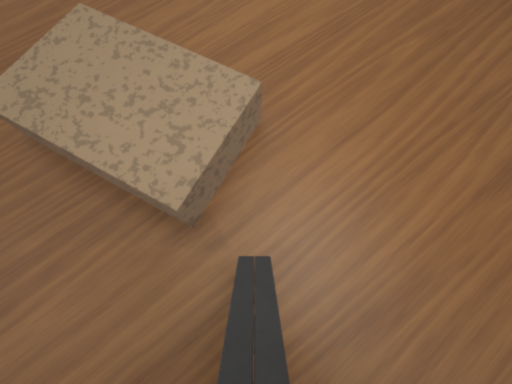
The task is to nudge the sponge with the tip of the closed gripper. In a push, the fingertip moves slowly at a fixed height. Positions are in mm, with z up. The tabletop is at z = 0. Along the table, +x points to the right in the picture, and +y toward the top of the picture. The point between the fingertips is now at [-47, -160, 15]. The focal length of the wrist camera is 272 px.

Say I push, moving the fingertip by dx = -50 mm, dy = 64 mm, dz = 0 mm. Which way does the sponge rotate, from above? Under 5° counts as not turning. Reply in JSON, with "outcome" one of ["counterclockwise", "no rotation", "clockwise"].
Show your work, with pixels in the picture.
The push goes from [254, 268] to [146, 123].
In the picture, it goes mostly up.
The center of mass is at [134, 111].
The push's line passes through the center of mass.
Pushing up, through the center of mass, slides it with almost no turn.
Answer: {"outcome": "no rotation"}
